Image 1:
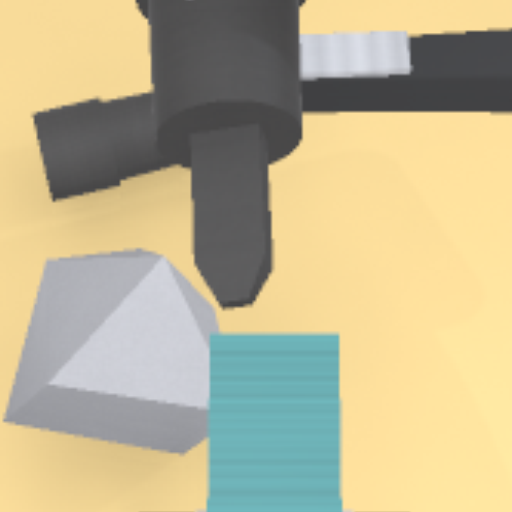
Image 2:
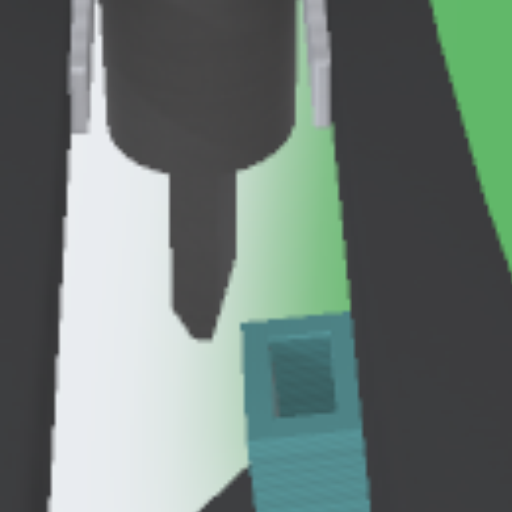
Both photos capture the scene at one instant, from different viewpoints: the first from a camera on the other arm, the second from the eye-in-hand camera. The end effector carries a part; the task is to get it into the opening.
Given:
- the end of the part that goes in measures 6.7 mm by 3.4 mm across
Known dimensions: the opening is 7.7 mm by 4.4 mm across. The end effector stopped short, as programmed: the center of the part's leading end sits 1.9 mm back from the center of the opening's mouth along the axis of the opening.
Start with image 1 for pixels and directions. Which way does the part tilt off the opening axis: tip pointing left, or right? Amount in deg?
Right, 2.7°
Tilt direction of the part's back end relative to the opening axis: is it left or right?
Left
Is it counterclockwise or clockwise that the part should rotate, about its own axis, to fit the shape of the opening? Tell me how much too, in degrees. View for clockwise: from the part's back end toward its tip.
Counterclockwise, 12.4°
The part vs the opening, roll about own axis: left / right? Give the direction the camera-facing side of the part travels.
Left
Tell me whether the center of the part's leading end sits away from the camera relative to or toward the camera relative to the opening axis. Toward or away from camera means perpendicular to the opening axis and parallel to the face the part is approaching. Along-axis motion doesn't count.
Toward
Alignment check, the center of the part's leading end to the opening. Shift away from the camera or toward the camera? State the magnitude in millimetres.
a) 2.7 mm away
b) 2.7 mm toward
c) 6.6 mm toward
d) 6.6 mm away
d
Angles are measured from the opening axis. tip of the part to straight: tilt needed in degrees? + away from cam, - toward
+5.5°
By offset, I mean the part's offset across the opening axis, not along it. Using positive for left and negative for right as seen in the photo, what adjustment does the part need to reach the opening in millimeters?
-3.6 mm
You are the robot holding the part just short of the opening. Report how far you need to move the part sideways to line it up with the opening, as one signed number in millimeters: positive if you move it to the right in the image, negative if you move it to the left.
+3.6 mm
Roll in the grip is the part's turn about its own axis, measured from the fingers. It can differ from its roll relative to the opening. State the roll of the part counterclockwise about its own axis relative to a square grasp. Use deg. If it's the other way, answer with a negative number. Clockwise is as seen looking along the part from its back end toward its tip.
-12.3
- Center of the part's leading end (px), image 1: (235, 304)
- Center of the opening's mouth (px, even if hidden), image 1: (274, 349)
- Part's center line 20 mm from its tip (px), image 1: (227, 115)
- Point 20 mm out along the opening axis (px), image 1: (274, 153)
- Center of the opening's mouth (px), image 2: (302, 374)
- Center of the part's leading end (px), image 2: (205, 327)
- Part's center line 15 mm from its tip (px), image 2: (202, 148)
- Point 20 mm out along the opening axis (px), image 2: (273, 140)
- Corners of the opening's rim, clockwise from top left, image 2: (269, 339), (329, 333), (336, 410), (274, 416)
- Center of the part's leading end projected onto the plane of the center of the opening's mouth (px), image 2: (208, 348)
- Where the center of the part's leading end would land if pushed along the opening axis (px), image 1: (235, 324)
